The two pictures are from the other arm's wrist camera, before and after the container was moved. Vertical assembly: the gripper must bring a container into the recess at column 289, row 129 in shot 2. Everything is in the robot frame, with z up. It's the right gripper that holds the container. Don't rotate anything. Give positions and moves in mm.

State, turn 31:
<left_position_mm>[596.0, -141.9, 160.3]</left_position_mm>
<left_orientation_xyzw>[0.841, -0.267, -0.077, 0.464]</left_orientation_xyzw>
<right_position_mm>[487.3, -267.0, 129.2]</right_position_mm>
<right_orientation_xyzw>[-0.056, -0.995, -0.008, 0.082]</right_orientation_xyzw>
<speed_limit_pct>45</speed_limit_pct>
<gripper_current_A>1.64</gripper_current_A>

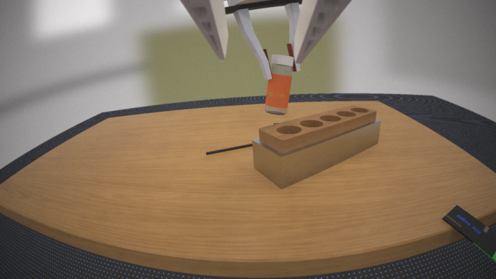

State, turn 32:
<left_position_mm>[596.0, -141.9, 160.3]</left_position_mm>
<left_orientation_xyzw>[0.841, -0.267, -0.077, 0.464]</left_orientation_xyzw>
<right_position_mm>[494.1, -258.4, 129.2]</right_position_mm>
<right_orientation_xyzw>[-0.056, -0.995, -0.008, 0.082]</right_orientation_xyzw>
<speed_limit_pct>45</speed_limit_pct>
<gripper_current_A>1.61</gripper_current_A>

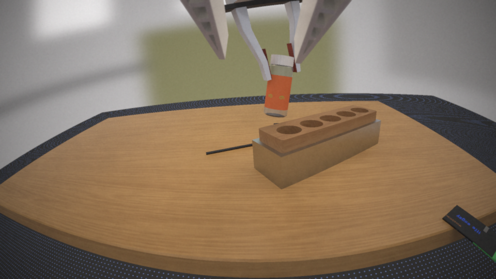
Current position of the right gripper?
[494.1, -258.4, 129.2]
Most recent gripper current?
1.61 A
